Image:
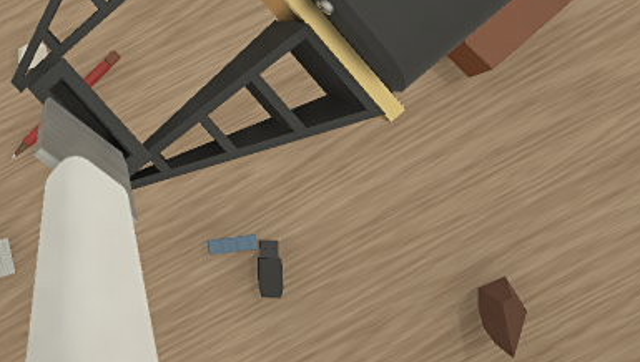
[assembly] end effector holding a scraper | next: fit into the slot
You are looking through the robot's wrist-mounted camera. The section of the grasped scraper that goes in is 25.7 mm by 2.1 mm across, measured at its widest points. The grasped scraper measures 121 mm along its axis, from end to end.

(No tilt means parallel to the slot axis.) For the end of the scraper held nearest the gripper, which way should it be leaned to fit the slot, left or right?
right

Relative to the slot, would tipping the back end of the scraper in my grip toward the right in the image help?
Yes

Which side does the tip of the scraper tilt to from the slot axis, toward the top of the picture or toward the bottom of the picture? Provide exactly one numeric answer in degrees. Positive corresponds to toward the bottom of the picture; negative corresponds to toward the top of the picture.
-14

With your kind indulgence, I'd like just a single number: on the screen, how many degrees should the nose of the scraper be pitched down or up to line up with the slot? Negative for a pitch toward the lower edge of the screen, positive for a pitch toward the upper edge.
-14°

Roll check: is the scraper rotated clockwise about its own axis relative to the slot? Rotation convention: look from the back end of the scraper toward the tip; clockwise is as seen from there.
No

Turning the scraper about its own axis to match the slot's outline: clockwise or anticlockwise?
Clockwise
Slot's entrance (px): (91, 122)
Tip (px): (84, 126)
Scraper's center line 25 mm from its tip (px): (85, 164)
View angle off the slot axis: 9 degrees

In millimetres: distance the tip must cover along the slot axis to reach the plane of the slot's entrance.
Can't tell exactly when looking along the axis: roughly 0 to 9 mm. A side view would settle it.
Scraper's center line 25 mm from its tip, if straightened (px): (95, 138)
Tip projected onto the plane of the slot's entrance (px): (83, 125)
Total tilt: 15 degrees
